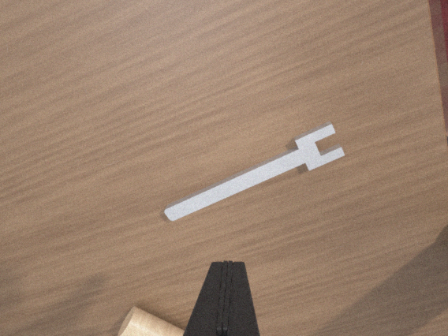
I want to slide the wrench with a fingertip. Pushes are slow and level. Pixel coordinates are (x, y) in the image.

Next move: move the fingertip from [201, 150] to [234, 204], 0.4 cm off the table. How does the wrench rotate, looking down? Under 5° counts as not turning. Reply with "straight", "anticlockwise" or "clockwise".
anticlockwise
